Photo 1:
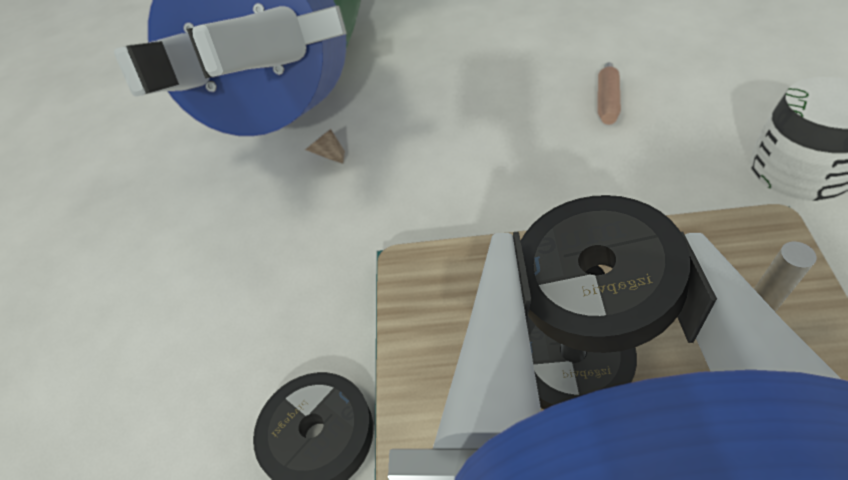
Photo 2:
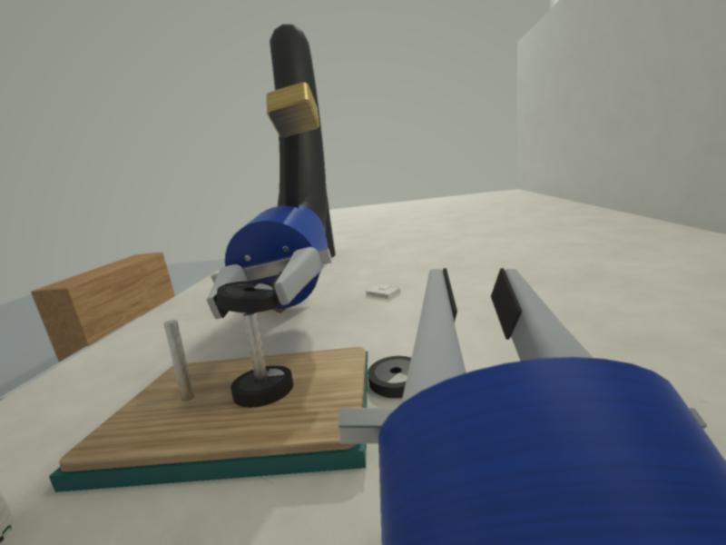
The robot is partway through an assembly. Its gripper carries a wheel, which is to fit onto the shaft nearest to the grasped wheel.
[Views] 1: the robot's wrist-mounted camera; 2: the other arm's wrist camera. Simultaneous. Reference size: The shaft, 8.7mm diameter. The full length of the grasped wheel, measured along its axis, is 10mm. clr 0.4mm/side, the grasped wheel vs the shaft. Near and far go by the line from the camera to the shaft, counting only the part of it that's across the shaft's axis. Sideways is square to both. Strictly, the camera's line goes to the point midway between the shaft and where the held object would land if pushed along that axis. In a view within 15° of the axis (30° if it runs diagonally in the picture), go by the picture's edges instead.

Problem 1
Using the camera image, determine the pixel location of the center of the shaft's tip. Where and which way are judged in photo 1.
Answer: (589, 275)

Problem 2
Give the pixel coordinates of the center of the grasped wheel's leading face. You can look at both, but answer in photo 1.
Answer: (600, 279)

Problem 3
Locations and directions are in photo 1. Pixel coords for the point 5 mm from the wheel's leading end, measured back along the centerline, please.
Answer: (598, 269)

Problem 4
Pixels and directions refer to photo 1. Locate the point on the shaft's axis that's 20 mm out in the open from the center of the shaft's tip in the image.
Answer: (599, 234)

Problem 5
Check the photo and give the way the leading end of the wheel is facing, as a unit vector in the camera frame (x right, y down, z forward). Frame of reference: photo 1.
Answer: [0.32, 0.58, 0.75]

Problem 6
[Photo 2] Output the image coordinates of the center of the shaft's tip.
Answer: (249, 313)

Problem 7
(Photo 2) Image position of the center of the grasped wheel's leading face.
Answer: (249, 302)

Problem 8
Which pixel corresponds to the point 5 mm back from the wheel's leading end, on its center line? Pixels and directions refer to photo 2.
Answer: (249, 295)

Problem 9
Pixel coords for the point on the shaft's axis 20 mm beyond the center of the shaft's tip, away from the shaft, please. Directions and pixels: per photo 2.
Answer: (244, 286)

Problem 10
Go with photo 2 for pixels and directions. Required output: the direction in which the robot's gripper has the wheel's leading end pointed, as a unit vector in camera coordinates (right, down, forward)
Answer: [-0.09, 0.97, 0.24]

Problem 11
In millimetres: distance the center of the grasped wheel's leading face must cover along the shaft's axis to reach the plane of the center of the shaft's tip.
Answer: 6.7 mm

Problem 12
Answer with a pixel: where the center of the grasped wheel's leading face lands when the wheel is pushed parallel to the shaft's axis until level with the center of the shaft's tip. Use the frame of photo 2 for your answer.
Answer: (251, 311)

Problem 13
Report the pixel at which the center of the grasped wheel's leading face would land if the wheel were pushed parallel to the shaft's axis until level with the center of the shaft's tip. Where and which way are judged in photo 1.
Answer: (596, 292)

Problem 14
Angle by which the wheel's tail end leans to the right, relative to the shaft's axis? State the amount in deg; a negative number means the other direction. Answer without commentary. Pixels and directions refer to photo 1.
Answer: -12

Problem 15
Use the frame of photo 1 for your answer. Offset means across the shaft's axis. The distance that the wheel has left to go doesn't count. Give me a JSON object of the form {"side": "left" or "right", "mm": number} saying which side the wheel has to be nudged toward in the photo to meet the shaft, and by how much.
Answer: {"side": "left", "mm": 2.8}

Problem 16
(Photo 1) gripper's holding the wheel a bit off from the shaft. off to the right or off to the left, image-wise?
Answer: to the right

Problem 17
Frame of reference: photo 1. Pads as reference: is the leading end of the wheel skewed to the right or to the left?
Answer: Right

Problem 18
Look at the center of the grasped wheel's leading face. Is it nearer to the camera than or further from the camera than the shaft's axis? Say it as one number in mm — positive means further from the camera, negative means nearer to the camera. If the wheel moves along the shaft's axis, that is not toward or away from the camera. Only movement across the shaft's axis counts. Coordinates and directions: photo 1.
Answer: -4.9

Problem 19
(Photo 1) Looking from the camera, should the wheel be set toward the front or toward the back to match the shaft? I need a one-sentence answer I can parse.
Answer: It should be set toward the back.
